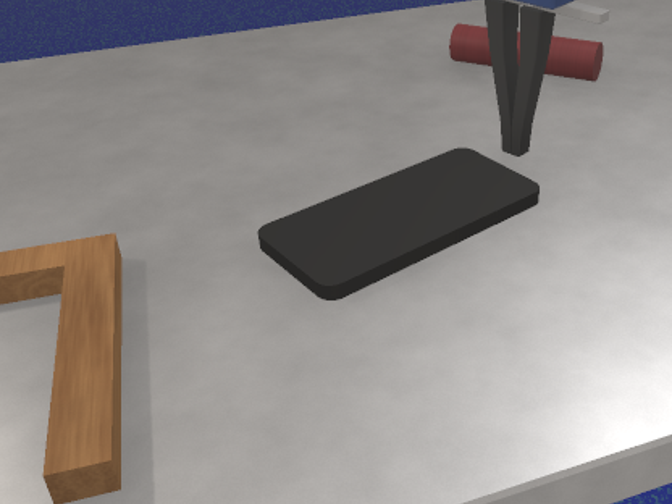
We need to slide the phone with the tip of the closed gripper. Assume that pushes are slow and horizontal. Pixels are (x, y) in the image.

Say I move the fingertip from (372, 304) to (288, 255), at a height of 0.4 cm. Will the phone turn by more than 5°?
Yes
